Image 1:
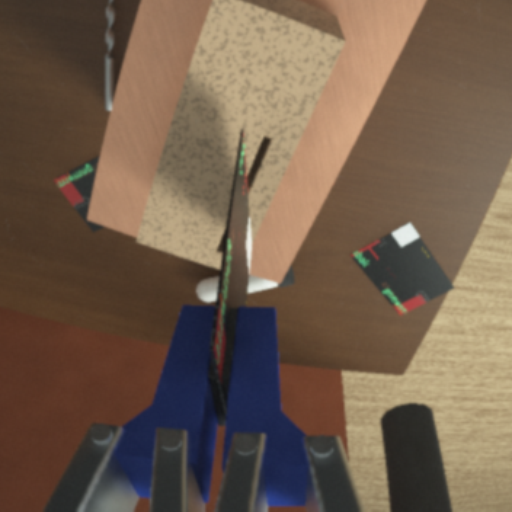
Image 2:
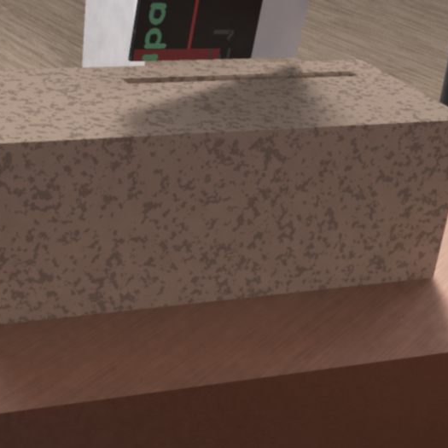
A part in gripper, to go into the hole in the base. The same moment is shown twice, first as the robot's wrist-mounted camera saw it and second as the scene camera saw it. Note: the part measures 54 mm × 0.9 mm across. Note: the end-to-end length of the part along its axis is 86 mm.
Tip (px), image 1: (246, 191)
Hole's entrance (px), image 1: (241, 199)
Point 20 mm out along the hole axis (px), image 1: (236, 231)
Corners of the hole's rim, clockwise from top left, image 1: (263, 136), (271, 139), (222, 253), (215, 251)
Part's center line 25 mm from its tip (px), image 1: (241, 239)
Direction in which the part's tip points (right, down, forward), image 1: [0.00, -0.58, 0.81]
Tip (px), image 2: (218, 59)
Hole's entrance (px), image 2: (244, 77)
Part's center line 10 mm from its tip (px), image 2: (227, 12)
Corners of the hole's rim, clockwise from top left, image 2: (124, 79), (349, 71), (356, 75), (129, 83)
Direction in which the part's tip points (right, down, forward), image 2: [-0.16, 0.90, 0.42]
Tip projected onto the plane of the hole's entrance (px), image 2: (216, 78)
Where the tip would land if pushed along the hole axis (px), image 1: (247, 185)
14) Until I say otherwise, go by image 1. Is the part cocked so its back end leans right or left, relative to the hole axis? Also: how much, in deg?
1° right
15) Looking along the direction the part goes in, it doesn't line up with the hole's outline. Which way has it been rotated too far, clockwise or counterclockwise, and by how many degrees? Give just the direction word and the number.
counterclockwise 22
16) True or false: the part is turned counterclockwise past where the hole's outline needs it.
True
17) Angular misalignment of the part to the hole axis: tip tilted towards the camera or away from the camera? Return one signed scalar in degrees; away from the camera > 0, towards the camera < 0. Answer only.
-6
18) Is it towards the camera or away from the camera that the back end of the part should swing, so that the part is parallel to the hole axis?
Towards
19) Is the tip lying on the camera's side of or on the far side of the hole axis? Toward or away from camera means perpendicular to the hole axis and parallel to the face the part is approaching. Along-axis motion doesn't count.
Camera's side
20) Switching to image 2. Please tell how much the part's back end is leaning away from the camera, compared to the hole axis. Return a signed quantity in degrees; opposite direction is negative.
5
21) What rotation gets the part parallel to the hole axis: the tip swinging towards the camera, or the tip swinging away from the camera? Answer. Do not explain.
Away
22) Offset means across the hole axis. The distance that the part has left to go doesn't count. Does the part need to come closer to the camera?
No.
